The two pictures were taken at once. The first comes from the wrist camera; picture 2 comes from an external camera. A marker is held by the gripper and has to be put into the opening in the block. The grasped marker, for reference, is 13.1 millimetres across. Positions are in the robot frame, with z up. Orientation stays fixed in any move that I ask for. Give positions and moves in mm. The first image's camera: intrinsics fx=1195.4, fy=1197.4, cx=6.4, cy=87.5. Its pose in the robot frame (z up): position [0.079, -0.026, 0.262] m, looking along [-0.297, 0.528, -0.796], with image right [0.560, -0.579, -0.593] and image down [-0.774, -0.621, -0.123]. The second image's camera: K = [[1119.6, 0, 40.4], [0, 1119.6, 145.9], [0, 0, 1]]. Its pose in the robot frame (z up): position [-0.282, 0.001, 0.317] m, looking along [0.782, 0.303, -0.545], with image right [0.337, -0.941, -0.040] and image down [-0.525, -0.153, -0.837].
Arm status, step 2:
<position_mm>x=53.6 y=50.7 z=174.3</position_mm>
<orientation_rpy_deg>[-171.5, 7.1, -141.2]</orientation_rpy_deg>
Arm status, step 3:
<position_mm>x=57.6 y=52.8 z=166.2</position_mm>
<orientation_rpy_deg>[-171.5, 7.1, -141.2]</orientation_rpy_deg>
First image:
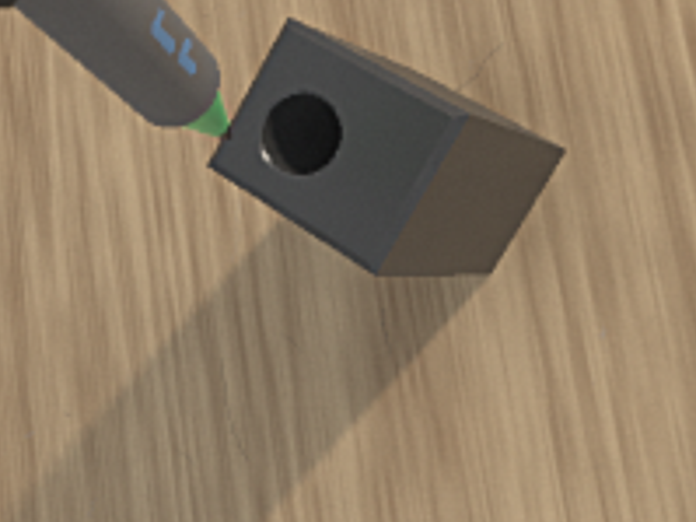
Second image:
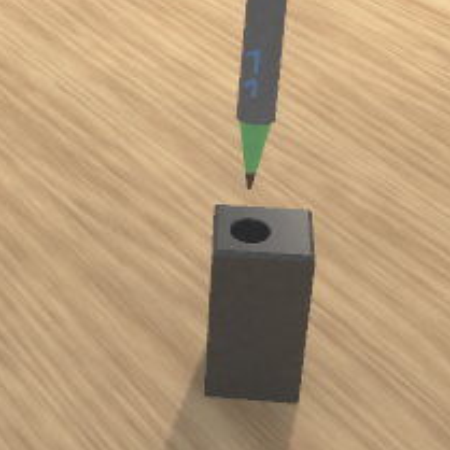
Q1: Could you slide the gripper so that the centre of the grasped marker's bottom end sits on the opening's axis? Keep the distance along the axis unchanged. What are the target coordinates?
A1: x=61.3 y=51.9 z=166.2
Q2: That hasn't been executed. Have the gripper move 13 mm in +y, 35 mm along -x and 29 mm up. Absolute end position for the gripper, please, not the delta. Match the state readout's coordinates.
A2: x=22.6 y=65.8 z=195.2
